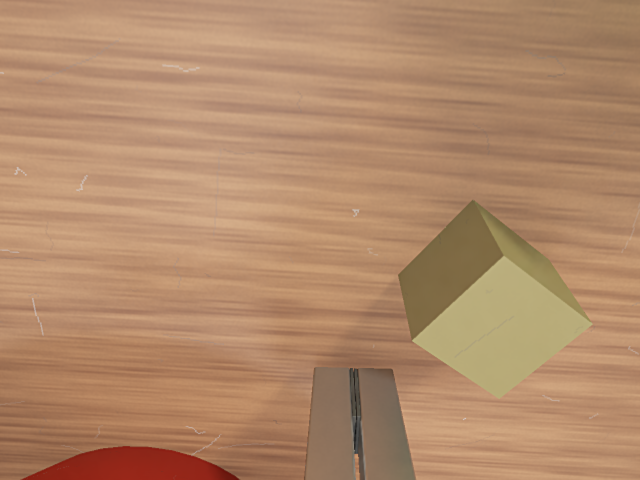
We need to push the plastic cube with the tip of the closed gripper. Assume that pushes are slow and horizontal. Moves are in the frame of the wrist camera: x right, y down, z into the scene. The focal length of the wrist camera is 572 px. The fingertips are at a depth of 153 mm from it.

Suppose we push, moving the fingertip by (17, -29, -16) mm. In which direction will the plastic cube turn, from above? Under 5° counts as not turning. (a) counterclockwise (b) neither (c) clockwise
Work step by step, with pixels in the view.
The push goes from (352, 386) to (426, 280).
In the view, it goes mostly up.
The center of mass is at (485, 297). Projected to the push's height, it's at (479, 283).
The push's line passes left of the center of mass.
Pushing up, left of the center of mass, turns it clockwise.
Answer: c

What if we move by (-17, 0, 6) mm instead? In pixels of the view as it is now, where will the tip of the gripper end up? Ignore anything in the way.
(291, 380)
